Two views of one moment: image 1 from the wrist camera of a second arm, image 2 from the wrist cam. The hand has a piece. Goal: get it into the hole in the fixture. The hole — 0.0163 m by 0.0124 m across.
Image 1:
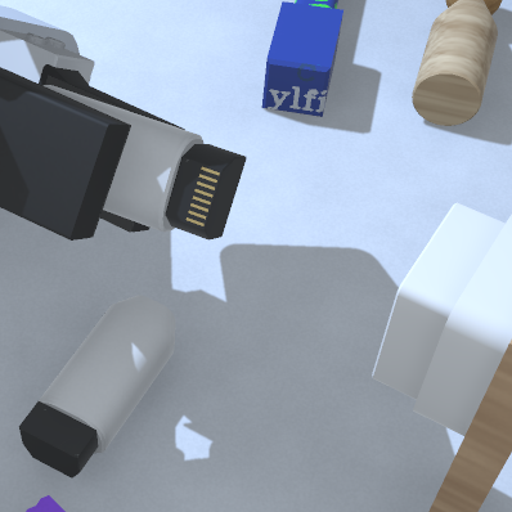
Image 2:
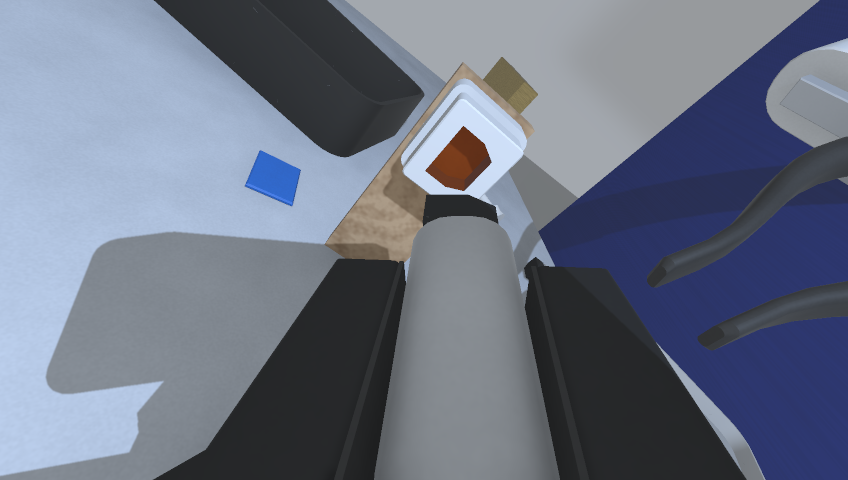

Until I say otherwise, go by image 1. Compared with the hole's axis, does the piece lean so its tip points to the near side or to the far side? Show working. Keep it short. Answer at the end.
Tip at (224, 199)
20 mm back along its center line: (128, 165)
If it were straight, that would be at (132, 157)
The difference has a component of 1.1 px to the near side
At about 2.15 px/mm, that's 1.1 / 2.15 = 0.5 mm
Its back end leans asin(0.5 / 20) = 1° that way, so its tip points to the far side
Answer: far side

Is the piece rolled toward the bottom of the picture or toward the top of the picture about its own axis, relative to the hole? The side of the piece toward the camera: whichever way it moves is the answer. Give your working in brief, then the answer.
Across its tip, its midline runs from (212, 239) to (237, 157)
Matched to the hole, that would run from (223, 228) to (225, 167)
So it's rolled about 40° toward the top of the picture
Answer: up

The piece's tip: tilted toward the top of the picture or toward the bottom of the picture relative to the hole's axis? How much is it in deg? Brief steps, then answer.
Tip at (224, 199)
20 mm back along its center line: (128, 165)
If it were straight, that would be at (132, 157)
The difference has a component of 8.9 px toward the bottom of the picture
At about 5.47 px/mm, that's 8.9 / 5.47 = 1.6 mm
Its back end leans asin(1.6 / 20) = 5° that way, so its tip points toward the top of the picture
Answer: 5 degrees up

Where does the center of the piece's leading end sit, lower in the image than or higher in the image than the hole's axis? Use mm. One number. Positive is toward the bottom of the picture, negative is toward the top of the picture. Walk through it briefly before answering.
Tip at (224, 199), hole at (411, 292)
Gap along the axis ≈ 37.8 mm
Pushed straight in, it lands at (414, 285)
Its miss has a component of 7.3 px toward the top of the picture
Scale that way ≈ 5.95 px/mm
Offset = 7.3 / 5.95 = 1.2 mm
Answer: -1.2

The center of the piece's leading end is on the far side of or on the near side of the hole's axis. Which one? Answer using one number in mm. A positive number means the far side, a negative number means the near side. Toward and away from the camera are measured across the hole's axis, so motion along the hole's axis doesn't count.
-1.3

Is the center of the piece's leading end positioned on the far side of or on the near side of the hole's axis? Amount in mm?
1.3 mm to the near side

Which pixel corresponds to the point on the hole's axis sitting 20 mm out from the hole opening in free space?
(309, 245)

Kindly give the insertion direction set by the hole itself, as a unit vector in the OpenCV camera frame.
[0.84, 0.46, -0.29]

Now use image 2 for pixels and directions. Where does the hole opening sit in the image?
(460, 163)

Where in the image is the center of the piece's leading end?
(460, 231)

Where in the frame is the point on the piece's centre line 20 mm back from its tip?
(461, 319)

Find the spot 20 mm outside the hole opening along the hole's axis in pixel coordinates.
(458, 195)

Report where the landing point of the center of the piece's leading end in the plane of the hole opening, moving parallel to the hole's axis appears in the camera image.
(464, 158)

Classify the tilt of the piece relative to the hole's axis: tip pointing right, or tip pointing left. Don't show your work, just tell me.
left

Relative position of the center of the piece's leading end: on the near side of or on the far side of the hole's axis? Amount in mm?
1.5 mm to the near side

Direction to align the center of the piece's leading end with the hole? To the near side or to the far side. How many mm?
1.5 mm to the far side
